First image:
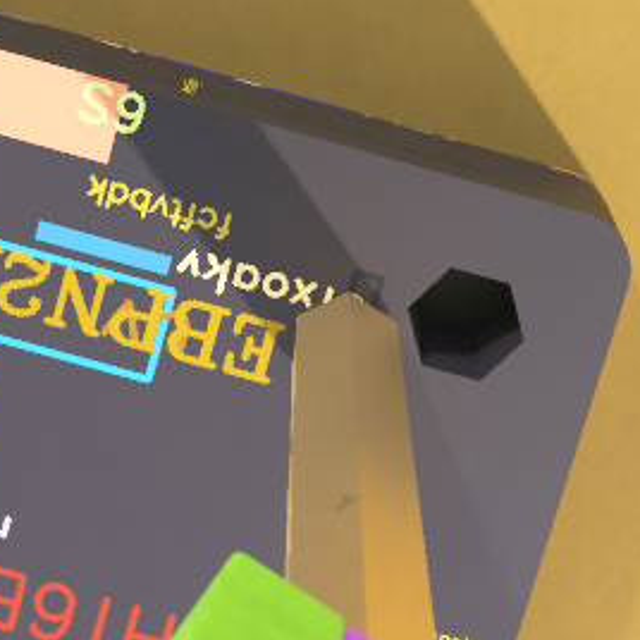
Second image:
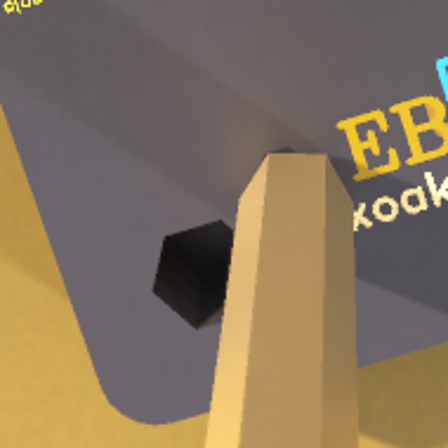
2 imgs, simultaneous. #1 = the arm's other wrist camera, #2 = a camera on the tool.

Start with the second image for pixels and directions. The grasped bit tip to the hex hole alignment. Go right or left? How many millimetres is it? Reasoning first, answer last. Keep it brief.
Tip at [296, 198], hex hole at [208, 275]
Gap along the axis ≈ 0.2 mm
Pushed straight in, it lands at [296, 197]
Its miss has a component of 84.5 px right
Scale that way ≈ 14.5 px/mm
Offset = 84.5 / 14.5 = 5.8 mm
Answer: left, 5.8 mm
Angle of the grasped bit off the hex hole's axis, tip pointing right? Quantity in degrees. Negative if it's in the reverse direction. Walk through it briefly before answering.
Tip at [296, 198]
30 mm back along its center line: [285, 393]
If it were straight, that would be at [299, 388]
The difference has a component of 14.4 px left
At about 18.6 px/mm, that's 14.4 / 18.6 = 0.8 mm
Its tail end leans asin(0.8 / 30) = 2° that way, so its tip points right
Answer: 2
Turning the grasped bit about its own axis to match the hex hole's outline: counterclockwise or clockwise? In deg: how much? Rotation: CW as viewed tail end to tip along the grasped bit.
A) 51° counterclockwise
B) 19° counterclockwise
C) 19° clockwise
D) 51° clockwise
B
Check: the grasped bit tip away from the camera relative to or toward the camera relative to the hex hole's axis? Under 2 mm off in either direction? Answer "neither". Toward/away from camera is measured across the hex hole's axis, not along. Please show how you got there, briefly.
The second image: tip at [296, 198], hex hole at [208, 275]
The first image: tip at [344, 344], hex hole at [465, 324]
Let g be the gap along the axis, d the offset away from the second image's camera, and s the offset to the right in the second image
s ≈ 5.8 mm
In the second image it looks -5.7 mm out along the axis: 0.37 g + 0.93 d - 0.05 s = -5.7
In the first image it looks 0.2 mm out along the axis: 0.31 g - 0.68 d - 0.67 s = 0.2
Solving: g = 0.2 mm, d = -5.9 mm
Answer: toward
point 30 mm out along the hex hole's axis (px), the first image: [491, 500]
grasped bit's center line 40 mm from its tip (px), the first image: [355, 616]
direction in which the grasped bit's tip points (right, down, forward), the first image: [-0.01, -0.17, 0.99]
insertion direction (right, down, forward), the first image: [0.01, -0.16, 0.99]
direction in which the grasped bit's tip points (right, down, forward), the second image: [0.04, -0.17, 0.98]
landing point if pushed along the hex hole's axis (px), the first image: [344, 343]
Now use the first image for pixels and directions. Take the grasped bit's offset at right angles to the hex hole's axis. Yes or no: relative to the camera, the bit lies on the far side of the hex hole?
Yes
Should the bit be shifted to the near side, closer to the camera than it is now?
Yes
